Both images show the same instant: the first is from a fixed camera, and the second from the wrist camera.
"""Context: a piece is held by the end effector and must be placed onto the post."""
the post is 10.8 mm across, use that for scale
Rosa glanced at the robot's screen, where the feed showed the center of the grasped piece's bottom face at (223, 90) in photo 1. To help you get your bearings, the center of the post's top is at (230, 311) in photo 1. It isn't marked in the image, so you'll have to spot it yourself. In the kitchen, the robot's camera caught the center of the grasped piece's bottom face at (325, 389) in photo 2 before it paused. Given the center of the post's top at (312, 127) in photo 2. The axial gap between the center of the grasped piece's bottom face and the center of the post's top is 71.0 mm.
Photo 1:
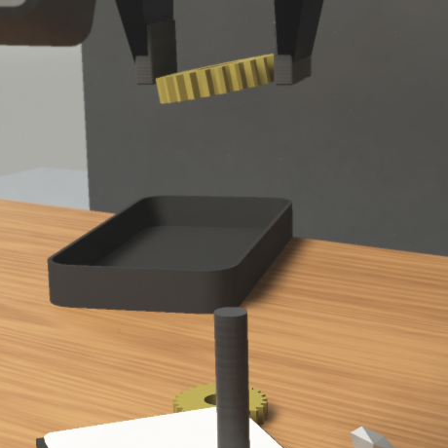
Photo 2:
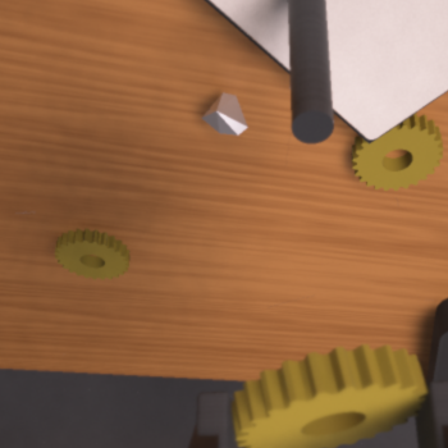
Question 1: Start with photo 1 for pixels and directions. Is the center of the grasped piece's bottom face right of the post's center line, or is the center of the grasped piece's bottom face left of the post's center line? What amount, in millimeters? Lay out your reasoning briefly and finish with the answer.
Leading end at (223, 90), post at (230, 311)
Gap along the axis ≈ 71.0 mm
Pushed straight on, it lands at (228, 313)
Its miss has a component of 1.9 px left
Scale that way ≈ 3.13 px/mm
Offset = 1.9 / 3.13 = 0.6 mm
Final answer: 0.6 mm left
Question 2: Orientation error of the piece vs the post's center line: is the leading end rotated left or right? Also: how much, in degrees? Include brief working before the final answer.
Leading end at (223, 90)
10 mm back along its center line: (217, 57)
If it were straight, that would be at (222, 57)
The difference has a component of 5.6 px left
At about 3.3 px/mm, that's 5.6 / 3.3 = 1.7 mm
Its tail end leans asin(1.7 / 10) = 10° that way, so its leading end points right
Final answer: 10° right
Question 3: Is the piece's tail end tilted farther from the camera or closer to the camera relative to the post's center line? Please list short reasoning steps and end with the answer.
If it were straight, the piece would be seen about 84° from end-on
It's seen about 87° from end-on
Its tail end leans 87 - 84 = 3° farther from the camera, so its leading end points closer to the camera
Final answer: Farther
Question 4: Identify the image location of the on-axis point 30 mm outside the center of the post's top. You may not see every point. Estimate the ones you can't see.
(228, 220)
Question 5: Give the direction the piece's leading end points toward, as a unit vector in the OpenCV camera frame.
[0.20, 0.97, 0.16]
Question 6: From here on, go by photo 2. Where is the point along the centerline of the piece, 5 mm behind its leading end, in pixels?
(330, 412)
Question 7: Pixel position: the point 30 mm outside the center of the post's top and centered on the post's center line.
(317, 227)
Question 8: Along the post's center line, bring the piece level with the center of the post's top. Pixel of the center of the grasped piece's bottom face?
(312, 122)
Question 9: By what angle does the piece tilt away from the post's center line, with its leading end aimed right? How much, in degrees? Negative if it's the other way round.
-10
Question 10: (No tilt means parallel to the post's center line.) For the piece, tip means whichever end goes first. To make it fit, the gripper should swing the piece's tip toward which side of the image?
Right
